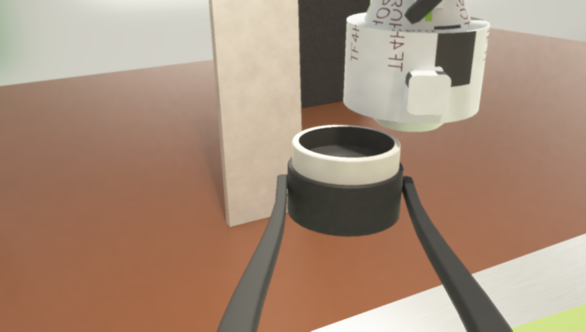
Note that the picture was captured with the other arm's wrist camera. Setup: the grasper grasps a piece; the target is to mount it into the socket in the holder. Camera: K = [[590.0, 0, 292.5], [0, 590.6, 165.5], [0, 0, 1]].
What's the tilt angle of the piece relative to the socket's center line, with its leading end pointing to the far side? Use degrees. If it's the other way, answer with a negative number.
1

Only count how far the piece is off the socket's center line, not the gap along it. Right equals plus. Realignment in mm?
-19.5 mm

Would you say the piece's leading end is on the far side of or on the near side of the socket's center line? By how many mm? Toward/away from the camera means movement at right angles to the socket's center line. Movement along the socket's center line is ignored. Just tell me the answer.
23.2 mm to the far side

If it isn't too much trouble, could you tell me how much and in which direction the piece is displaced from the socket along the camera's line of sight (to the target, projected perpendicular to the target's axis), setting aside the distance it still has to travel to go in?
23.2 mm away from the camera
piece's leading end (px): (408, 121)
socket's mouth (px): (346, 140)
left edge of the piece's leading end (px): (376, 119)
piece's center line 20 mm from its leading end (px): (413, 63)
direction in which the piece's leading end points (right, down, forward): [-0.01, 0.92, 0.38]
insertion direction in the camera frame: [-0.01, 0.93, 0.37]

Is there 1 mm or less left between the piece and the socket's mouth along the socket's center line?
yes
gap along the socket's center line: 0.3 mm
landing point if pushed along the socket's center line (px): (408, 122)
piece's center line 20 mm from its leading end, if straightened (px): (413, 63)
